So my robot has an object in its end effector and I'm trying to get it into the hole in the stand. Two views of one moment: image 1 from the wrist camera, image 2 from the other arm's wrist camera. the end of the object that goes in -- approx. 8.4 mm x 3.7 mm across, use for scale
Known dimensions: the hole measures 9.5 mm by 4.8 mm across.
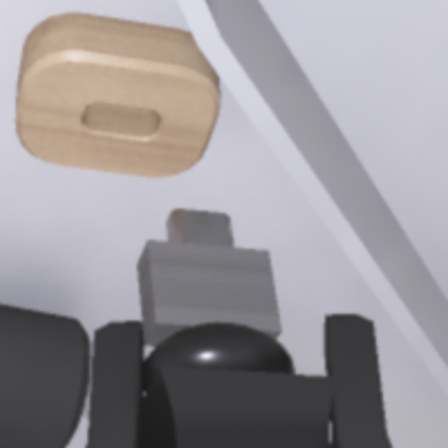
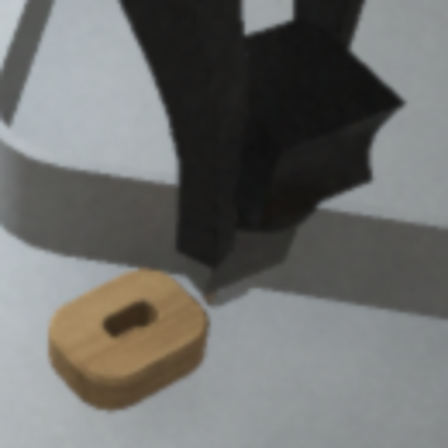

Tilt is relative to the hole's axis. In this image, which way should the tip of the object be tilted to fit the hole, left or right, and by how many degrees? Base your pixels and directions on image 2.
Right, 6 degrees
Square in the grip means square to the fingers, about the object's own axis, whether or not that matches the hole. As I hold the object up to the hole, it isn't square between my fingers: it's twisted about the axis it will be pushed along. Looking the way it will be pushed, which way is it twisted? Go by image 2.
Clockwise
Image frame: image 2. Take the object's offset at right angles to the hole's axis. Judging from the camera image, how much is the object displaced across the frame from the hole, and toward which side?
14.2 mm toward the right
